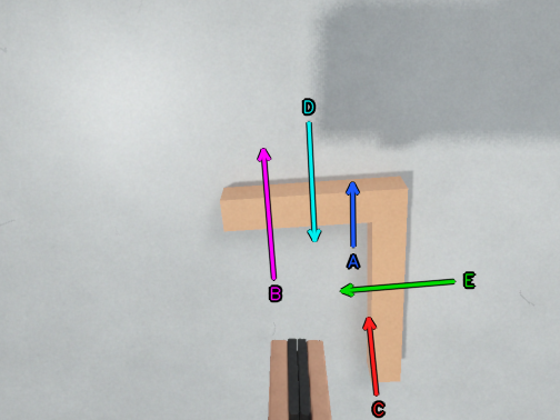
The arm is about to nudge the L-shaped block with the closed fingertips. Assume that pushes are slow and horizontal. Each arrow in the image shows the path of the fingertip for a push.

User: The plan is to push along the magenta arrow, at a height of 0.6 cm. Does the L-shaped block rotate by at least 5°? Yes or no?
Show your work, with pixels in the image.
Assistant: The push goes from (273, 278) to (263, 150).
In the image, it goes mostly up.
The center of mass is at (353, 257).
The push's line passes left of the center of mass.
Pushing up, left of the center of mass, turns it clockwise.
Answer: Yes
